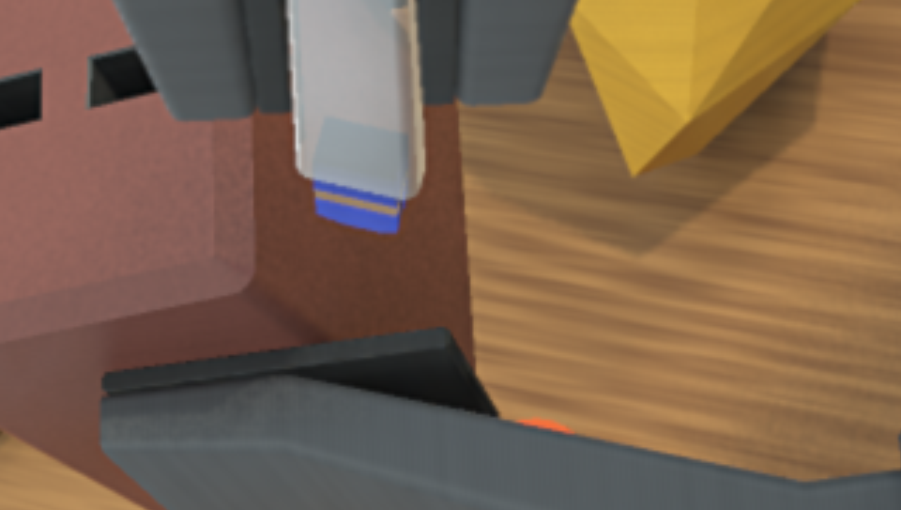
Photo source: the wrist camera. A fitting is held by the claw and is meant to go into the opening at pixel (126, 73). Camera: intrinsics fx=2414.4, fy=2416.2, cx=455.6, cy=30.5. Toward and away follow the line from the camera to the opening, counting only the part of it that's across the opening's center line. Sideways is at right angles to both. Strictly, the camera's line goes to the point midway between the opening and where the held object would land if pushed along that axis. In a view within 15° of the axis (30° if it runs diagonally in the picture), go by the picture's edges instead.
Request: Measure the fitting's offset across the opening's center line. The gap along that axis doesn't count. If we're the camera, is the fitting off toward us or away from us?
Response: toward us

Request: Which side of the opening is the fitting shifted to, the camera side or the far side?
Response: The camera side, 29.2 mm.

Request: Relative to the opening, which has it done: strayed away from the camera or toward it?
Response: toward

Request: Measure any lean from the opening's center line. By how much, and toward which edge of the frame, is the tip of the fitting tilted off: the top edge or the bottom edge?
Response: 15.2° toward the bottom edge

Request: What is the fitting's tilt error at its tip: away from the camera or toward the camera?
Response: The tip is off by 15.9° away from the camera.

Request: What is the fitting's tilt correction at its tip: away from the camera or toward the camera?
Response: The tip needs 15.9° toward the camera.

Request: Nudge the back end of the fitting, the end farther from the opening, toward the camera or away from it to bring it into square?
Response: Away from it

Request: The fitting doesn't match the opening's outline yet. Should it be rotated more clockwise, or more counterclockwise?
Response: It should be rotated more counterclockwise.
